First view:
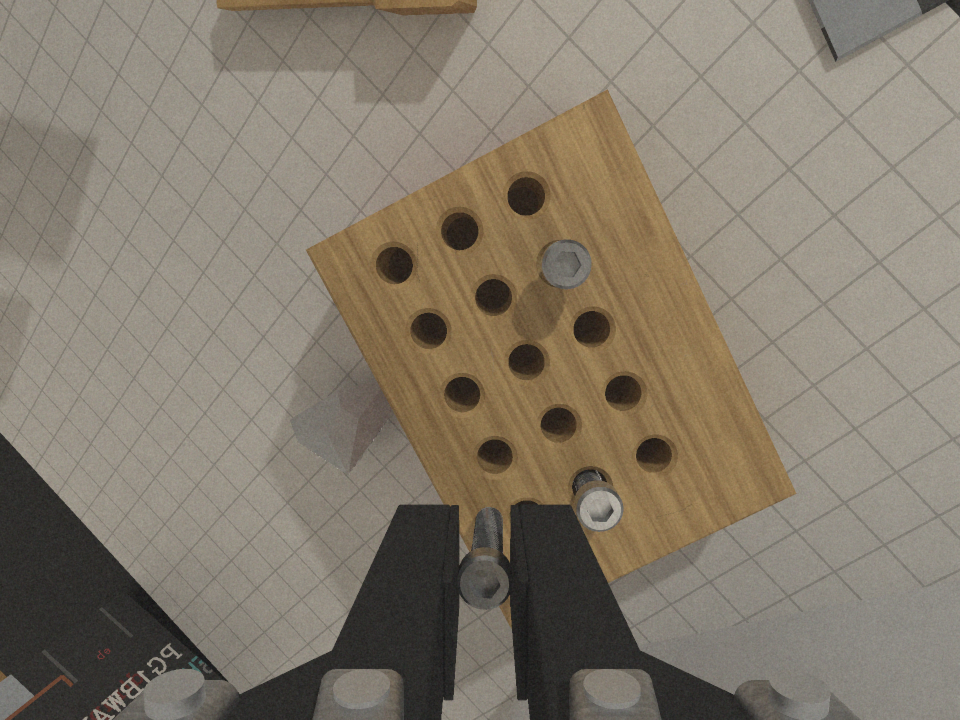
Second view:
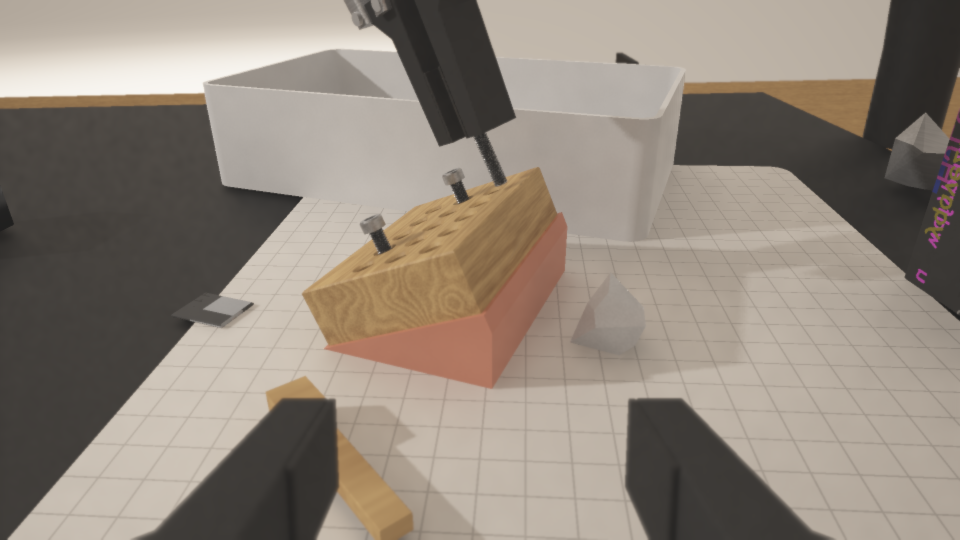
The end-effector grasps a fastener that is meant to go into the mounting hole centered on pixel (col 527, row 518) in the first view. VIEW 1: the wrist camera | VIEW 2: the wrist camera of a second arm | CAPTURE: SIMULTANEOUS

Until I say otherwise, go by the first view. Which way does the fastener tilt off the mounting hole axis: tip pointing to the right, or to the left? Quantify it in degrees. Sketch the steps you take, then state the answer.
Tip at (489, 519)
20 mm back along its center line: (486, 560)
If it were straight, that would be at (489, 568)
The difference has a component of 2.5 px to the left
At about 6.65 px/mm, that's 2.5 / 6.65 = 0.4 mm
Its tail end leans asin(0.4 / 20) = 1° that way, so its tip points to the right
Answer: Right, 1°

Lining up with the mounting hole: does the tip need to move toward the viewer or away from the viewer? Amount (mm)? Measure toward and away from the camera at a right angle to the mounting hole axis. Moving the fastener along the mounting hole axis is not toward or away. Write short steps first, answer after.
The first view: tip at (489, 519), mounting hole at (527, 518)
The second view: tip at (501, 183), mounting hole at (493, 190)
Let g be the gap along the axis, d the offset away from the first view's camera, and s the offset to the right in the first view
s ≈ -6.8 mm
In the first view it looks -0.8 mm out along the axis: 0.36 g + 0.93 d + 0.07 s = -0.8
In the second view it looks 1.1 mm out along the axis: 0.98 g + 0.12 d + 0.14 s = 1.1
Solving: g = 2.2 mm, d = -1.2 mm
Answer: Away, 1.2 mm

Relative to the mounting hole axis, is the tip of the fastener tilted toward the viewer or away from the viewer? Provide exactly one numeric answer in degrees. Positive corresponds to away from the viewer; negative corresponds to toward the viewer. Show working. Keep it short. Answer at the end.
If it were straight, the fastener would be seen about 21° from end-on
It's seen about 17° from end-on
Its tail end leans 21 - 17 = 4° toward the viewer, so its tip points away from the viewer
Answer: 4
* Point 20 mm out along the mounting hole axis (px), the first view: (533, 566)
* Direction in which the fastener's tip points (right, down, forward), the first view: [0.03, -0.09, 1.00]
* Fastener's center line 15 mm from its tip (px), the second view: (483, 144)
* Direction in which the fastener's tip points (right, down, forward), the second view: [0.41, 0.85, 0.33]
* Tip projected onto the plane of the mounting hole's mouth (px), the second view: (503, 189)
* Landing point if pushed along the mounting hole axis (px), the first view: (489, 515)

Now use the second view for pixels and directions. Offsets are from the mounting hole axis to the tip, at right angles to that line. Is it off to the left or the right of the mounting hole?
right
